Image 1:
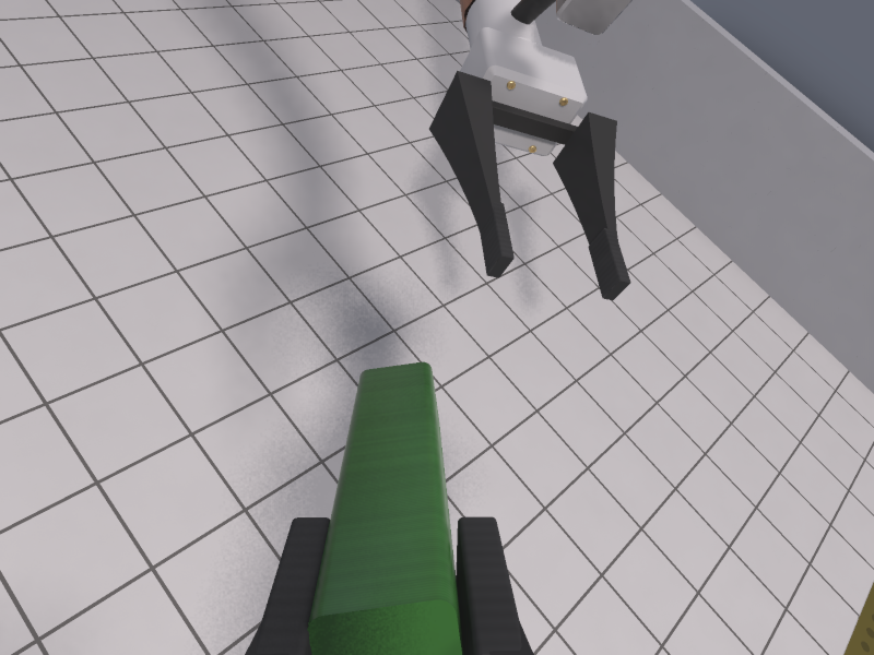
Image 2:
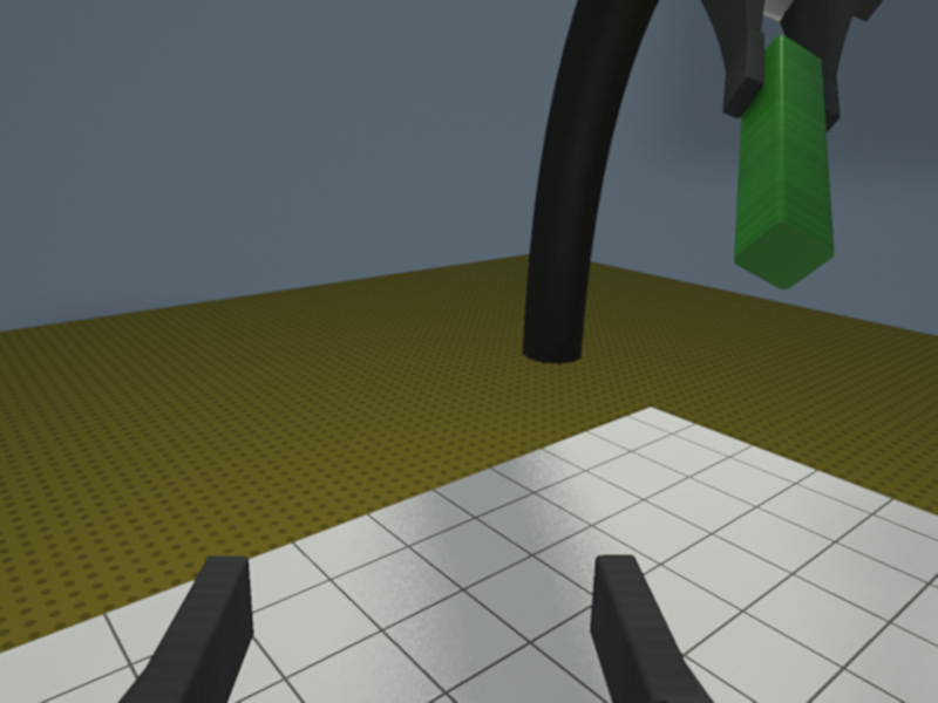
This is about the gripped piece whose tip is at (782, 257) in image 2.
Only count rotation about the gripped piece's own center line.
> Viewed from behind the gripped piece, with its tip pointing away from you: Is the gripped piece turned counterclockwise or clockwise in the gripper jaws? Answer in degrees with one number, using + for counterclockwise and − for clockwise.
9
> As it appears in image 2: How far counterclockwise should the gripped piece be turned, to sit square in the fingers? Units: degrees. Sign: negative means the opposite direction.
9
